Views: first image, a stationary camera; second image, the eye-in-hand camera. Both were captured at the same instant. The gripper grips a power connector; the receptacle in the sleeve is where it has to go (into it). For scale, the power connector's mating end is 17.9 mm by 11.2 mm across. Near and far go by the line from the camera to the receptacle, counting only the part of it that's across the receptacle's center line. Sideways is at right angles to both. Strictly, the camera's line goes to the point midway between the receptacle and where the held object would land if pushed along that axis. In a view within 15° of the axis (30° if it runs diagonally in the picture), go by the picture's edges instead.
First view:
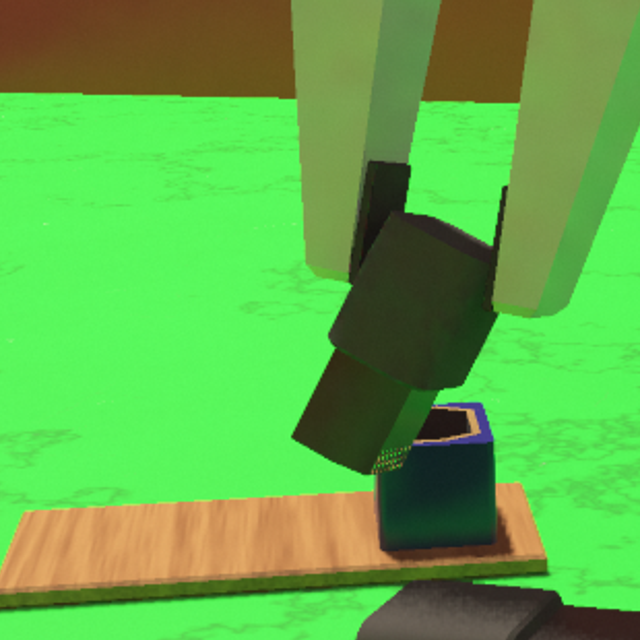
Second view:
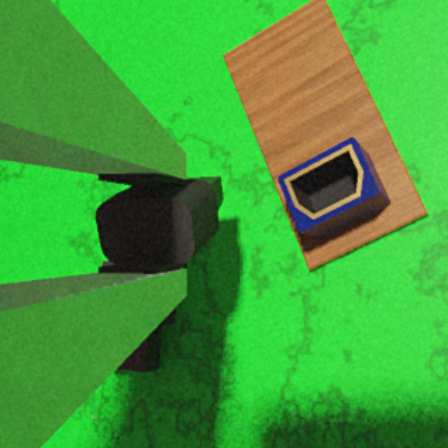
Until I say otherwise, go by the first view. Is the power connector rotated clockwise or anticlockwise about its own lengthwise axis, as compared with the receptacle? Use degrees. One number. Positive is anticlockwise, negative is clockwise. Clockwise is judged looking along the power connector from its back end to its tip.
-25
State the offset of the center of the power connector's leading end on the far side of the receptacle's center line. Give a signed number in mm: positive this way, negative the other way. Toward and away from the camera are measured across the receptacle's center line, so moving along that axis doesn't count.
-36
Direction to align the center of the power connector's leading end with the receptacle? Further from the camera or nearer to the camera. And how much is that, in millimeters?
further, 36 mm
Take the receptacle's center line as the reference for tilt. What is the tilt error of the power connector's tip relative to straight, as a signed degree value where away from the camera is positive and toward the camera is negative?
-2°
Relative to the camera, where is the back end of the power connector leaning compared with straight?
Away from the camera
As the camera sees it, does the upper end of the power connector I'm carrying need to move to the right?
No
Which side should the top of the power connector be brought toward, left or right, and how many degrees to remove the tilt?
Left, 28°
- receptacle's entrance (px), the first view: (431, 423)
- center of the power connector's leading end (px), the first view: (349, 454)
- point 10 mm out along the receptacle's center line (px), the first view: (429, 360)
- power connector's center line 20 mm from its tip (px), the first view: (415, 324)
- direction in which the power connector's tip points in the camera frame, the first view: [-0.46, 0.89, 0.07]
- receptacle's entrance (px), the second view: (326, 184)
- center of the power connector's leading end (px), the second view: (192, 196)
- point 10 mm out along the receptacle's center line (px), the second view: (314, 176)
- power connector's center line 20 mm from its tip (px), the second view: (166, 216)
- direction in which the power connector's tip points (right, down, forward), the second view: [0.11, -0.30, 0.95]
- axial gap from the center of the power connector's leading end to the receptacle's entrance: 6 mm
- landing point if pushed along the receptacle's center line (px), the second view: (203, 200)
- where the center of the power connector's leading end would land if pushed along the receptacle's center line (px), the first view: (350, 495)
